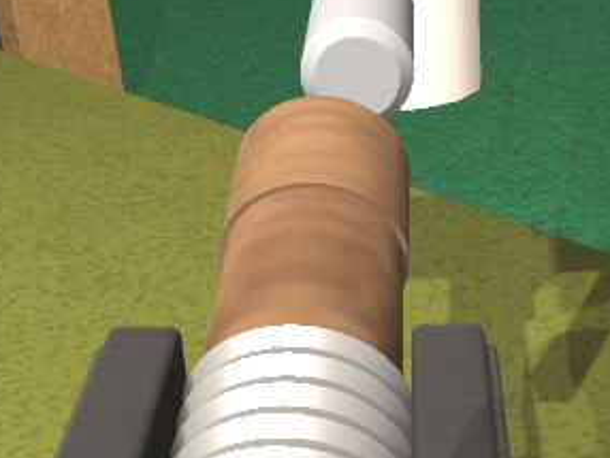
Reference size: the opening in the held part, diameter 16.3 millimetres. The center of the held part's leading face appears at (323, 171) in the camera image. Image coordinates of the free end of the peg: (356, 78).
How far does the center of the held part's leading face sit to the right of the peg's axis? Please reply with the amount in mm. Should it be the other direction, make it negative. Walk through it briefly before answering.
Leading end at (323, 171), peg at (356, 78)
Gap along the axis ≈ 21.2 mm
Pushed straight on, it lands at (331, 103)
Its miss has a component of 22.1 px to the left
Scale that way ≈ 7.16 px/mm
Offset = 22.1 / 7.16 = 3.1 mm
=> -3.1
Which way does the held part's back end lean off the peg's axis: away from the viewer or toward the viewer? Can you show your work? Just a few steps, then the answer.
If it were straight, the held part would be seen about 27° from end-on
It's seen about 33° from end-on
Its back end leans 33 - 27 = 6° away from the viewer, so its leading end points toward the viewer
=> Away
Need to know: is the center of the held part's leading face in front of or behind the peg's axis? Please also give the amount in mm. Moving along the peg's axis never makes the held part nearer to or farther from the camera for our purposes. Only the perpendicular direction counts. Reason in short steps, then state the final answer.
Leading end at (323, 171), peg at (356, 78)
Gap along the axis ≈ 21.2 mm
Pushed straight on, it lands at (331, 103)
Its miss has a component of 27.6 px away from the viewer
Scale that way ≈ 6.77 px/mm
Offset = 27.6 / 6.77 = 4.1 mm
=> Behind, 4.1 mm
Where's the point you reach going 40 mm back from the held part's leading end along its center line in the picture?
(301, 390)
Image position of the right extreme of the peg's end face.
(399, 84)
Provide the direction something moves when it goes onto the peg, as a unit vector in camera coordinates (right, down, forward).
[0.02, -0.59, 0.81]
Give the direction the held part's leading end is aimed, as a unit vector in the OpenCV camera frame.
[0.02, -0.68, 0.73]
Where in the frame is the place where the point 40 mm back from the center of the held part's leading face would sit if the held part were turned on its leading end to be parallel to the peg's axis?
(300, 353)
